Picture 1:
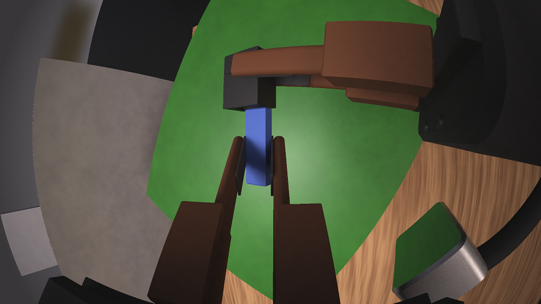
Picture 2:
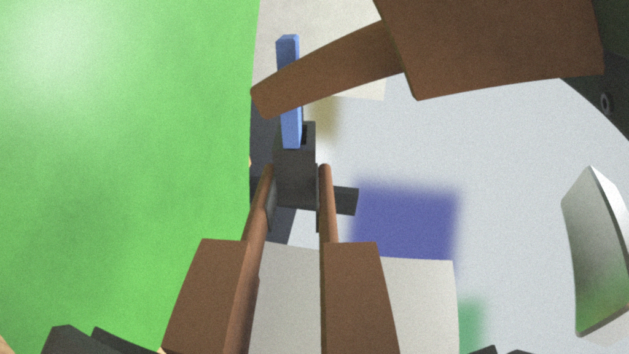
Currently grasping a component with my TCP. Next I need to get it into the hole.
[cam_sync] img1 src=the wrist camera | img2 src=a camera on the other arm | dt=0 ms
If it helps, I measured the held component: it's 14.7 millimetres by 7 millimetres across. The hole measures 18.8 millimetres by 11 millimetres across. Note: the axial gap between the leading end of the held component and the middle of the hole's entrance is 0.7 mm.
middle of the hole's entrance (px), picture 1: [249, 108]
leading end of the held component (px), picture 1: [258, 108]
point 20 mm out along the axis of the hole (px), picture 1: [249, 140]
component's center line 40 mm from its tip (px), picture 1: [258, 173]
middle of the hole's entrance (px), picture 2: [295, 134]
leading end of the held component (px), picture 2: [293, 140]
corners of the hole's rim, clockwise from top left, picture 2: [285, 124], [307, 124], [306, 144], [281, 145]
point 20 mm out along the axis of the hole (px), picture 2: [293, 95]
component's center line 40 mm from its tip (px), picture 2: [288, 53]
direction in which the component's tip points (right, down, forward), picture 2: [0.00, 0.75, 0.66]
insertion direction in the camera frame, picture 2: [0.00, 0.75, 0.66]
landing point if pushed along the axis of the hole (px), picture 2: [293, 141]
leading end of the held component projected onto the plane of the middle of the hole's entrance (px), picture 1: [258, 107]
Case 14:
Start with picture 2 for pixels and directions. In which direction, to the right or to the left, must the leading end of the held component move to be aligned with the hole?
right
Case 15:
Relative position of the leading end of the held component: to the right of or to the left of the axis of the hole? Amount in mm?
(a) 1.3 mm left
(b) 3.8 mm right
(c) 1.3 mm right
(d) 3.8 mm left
a
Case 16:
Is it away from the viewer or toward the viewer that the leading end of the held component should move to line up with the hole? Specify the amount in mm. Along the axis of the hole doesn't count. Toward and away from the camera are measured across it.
away, 6.6 mm
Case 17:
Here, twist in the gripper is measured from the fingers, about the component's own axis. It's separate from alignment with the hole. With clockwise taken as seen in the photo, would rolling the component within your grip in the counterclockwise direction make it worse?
Yes
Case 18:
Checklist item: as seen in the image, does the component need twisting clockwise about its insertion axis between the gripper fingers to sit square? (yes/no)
Yes
